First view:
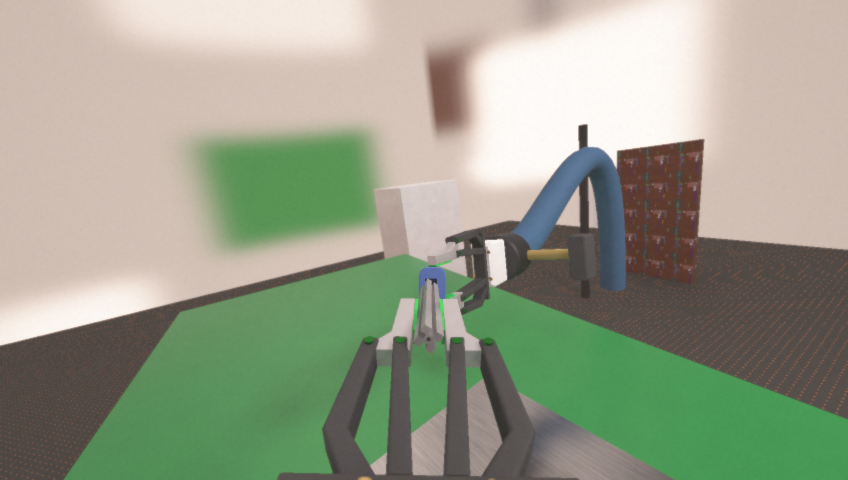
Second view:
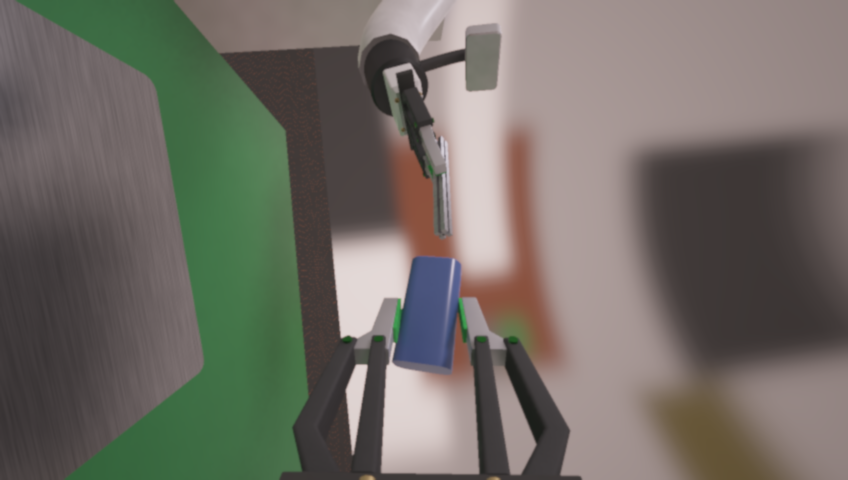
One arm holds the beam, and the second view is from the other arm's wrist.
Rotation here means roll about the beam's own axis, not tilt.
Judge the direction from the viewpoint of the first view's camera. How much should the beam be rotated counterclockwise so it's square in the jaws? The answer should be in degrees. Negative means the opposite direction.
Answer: 32
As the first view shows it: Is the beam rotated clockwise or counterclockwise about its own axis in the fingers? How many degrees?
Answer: Clockwise, 32°
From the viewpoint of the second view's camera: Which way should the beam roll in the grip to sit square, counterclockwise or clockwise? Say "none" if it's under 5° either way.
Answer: Clockwise
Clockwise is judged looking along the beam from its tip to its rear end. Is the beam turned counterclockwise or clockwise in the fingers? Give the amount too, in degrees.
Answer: Counterclockwise, 32°
